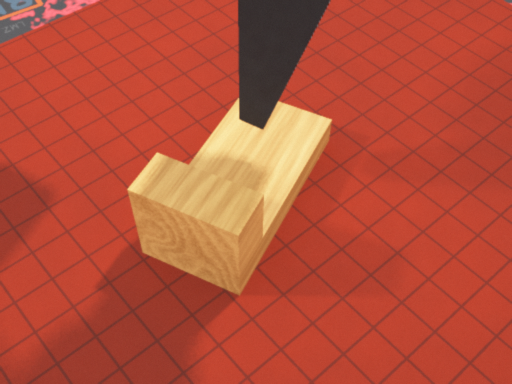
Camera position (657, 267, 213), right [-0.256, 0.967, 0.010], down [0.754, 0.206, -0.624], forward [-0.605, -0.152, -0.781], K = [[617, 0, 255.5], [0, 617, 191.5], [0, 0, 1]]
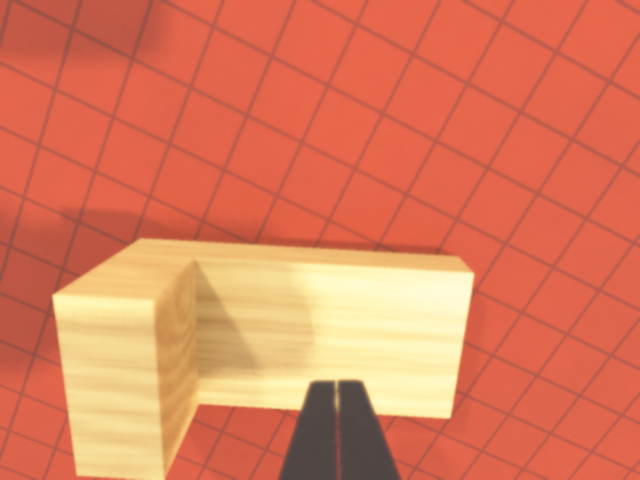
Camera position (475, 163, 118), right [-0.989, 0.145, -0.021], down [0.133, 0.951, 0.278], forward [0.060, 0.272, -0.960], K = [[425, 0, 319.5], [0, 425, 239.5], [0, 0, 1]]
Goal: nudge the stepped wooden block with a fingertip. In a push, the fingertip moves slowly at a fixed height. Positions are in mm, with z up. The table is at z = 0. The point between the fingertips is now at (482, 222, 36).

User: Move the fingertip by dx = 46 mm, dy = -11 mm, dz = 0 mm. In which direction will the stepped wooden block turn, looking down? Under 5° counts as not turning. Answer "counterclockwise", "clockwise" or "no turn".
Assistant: no turn
